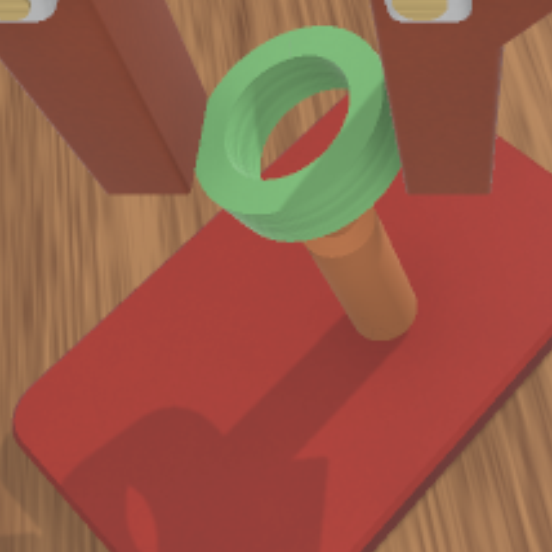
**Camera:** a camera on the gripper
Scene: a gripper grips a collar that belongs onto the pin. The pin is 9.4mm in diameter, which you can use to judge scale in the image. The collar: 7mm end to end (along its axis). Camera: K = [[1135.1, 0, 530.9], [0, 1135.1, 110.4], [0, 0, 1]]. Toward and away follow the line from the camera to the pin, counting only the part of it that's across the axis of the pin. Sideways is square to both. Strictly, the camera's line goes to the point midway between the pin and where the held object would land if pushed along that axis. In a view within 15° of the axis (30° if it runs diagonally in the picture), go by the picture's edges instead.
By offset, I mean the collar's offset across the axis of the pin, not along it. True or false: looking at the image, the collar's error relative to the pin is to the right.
True
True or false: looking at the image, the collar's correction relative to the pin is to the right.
False
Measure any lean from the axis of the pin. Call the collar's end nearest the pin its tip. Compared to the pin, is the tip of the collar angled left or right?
Right.
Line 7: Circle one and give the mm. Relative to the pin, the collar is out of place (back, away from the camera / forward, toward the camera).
Back, away from the camera, 5 mm
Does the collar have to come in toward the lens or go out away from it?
in
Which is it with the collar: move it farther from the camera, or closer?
Move it closer to the camera, 5 mm.
